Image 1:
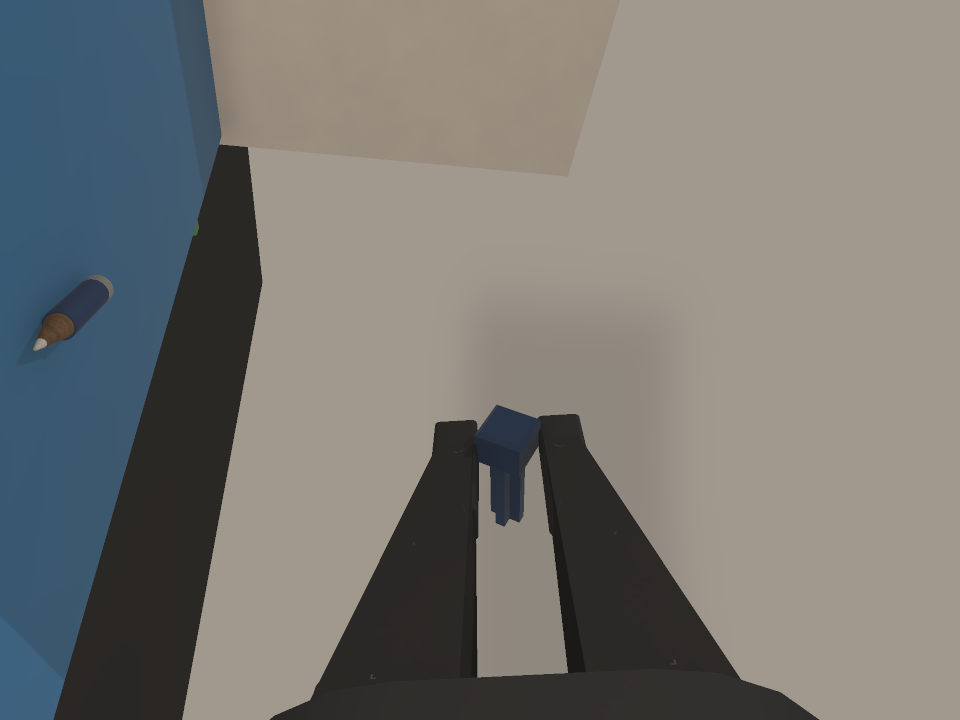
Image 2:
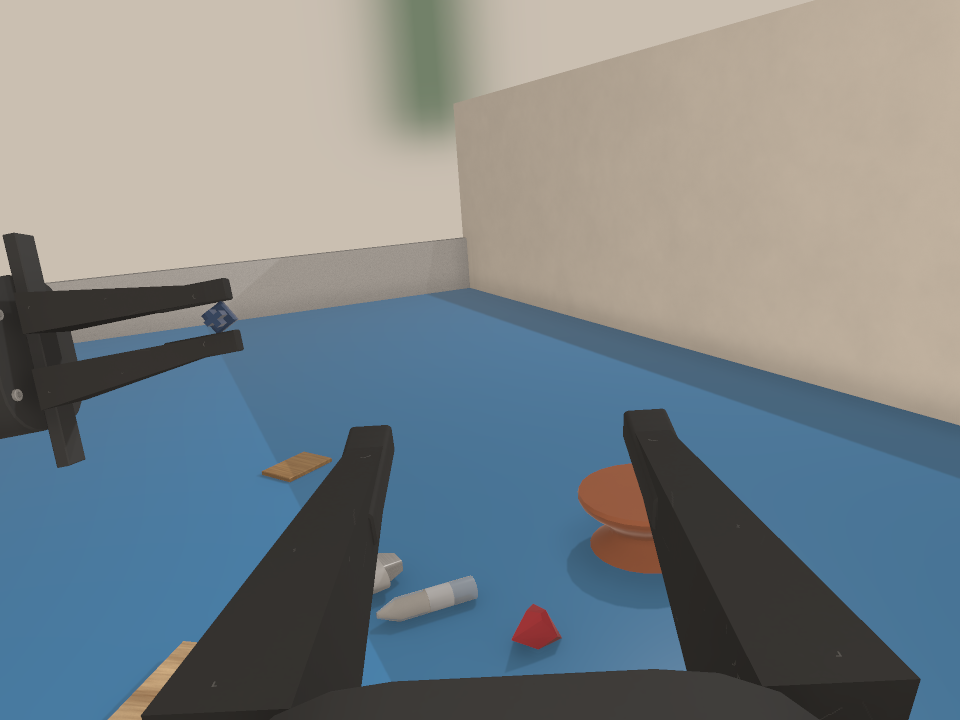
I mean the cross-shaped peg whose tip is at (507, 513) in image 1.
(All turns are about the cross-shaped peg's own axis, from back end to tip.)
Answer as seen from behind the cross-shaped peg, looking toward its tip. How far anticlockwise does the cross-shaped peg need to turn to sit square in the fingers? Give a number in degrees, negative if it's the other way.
29
